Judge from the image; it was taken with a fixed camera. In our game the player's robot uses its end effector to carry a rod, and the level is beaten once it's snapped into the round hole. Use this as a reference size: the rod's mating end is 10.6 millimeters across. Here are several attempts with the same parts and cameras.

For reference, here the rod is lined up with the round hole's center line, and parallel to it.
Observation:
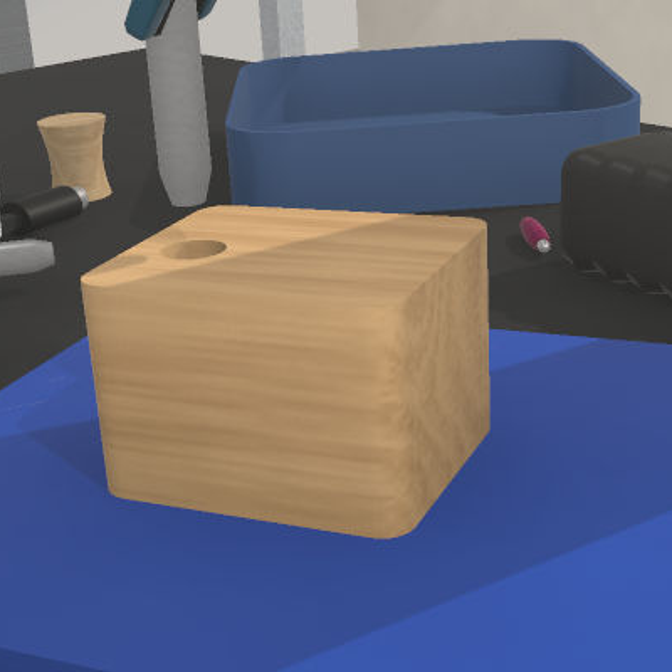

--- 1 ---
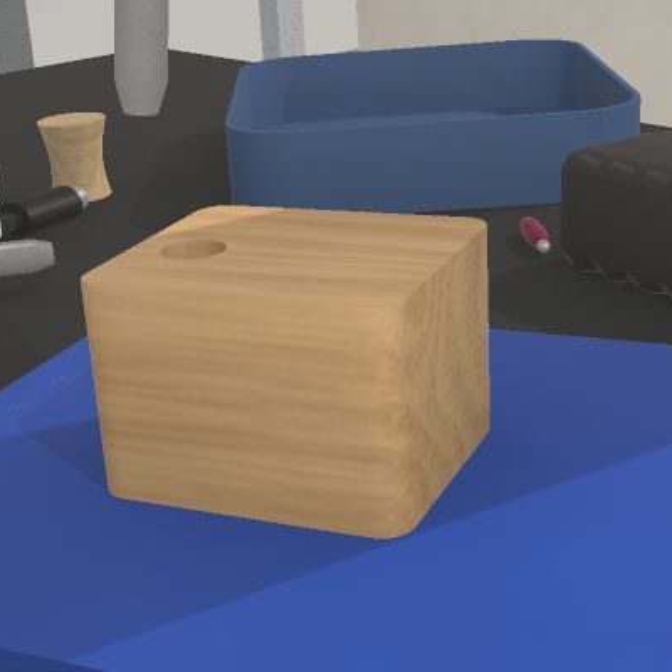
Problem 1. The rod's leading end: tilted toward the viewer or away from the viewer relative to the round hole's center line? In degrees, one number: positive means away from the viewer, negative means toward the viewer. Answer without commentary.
-1

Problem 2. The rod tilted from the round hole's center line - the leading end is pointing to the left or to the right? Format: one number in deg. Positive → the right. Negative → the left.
-7
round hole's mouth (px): [193, 249]
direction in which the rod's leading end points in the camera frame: [-0.04, 0.93, 0.37]

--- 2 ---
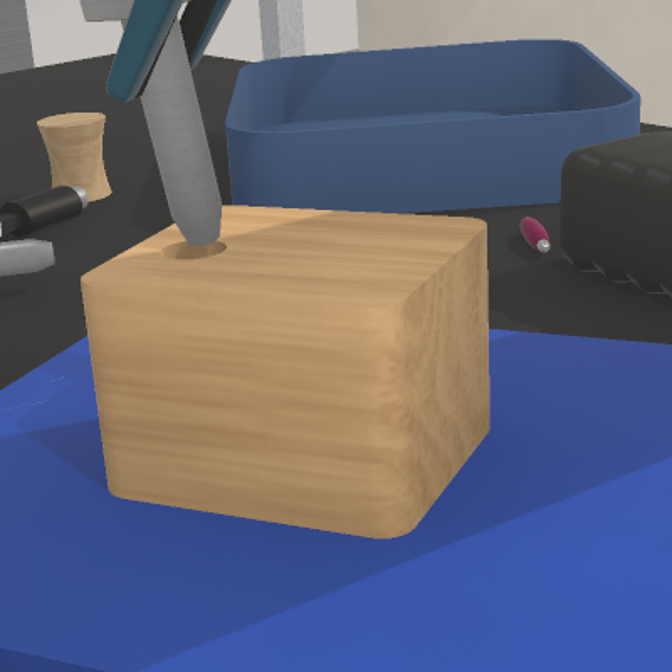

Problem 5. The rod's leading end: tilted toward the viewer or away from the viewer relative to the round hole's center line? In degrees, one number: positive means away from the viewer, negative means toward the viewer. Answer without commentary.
12

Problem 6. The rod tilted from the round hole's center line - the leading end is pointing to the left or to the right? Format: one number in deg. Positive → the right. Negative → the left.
8
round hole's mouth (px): [193, 249]
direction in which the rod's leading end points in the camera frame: [0.19, 0.80, 0.57]

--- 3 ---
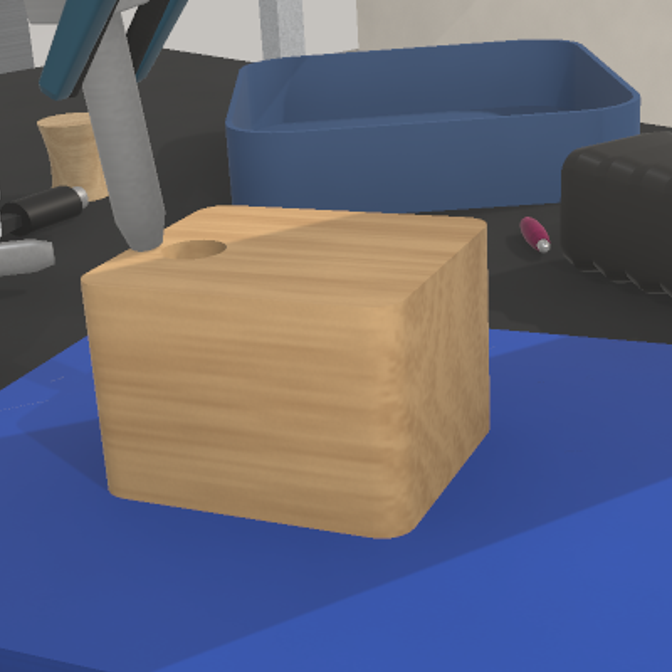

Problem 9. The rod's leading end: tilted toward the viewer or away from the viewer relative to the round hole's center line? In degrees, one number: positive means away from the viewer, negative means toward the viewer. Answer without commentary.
10

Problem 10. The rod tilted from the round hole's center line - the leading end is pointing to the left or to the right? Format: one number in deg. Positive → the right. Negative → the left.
6
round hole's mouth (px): [193, 249]
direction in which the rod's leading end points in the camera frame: [0.16, 0.83, 0.54]

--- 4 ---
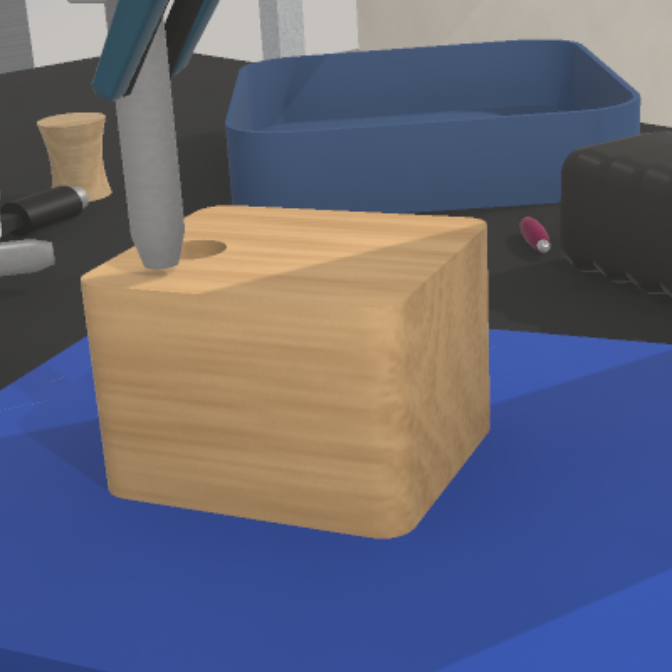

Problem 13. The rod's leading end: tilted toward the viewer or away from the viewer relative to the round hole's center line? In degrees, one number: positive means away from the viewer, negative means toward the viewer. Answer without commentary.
0

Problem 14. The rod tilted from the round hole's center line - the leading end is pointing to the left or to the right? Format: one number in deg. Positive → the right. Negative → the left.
0
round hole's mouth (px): [193, 249]
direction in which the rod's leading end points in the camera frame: [0.08, 0.92, 0.38]
